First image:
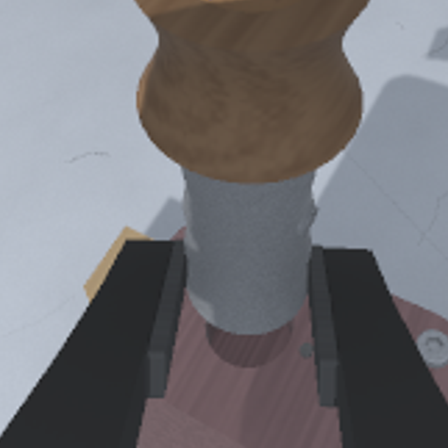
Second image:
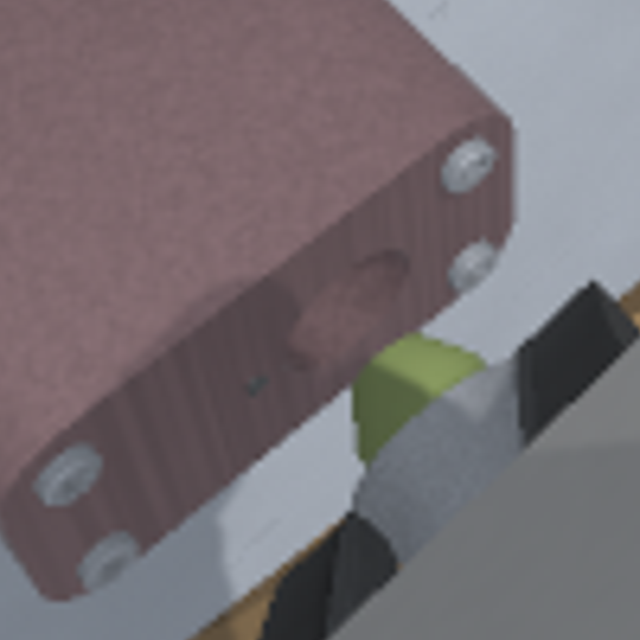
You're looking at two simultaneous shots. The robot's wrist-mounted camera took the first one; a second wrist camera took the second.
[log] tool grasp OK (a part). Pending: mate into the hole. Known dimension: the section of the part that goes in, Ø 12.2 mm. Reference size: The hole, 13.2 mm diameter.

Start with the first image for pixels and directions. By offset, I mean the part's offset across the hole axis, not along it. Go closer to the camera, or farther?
Farther.
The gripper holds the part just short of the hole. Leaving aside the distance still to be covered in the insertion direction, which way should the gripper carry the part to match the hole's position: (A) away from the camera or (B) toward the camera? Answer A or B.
A
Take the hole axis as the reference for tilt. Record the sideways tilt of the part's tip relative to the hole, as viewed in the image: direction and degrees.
Left, 5°
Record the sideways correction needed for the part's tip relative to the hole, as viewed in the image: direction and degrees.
Right, 5°
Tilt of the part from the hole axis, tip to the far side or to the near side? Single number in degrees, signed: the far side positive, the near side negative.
-1
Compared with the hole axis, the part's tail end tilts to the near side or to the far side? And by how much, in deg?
1° to the far side
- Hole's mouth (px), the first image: [249, 323]
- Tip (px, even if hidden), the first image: [246, 307]
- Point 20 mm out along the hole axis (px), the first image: [238, 238]
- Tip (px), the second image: [387, 364]
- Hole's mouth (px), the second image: [348, 310]
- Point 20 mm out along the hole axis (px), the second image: [508, 488]
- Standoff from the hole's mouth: 6.3 mm
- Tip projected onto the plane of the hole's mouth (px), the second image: [338, 310]
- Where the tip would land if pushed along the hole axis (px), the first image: [250, 332]
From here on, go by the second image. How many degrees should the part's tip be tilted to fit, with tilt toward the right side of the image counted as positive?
-4°
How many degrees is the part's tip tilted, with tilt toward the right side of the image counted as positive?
4°
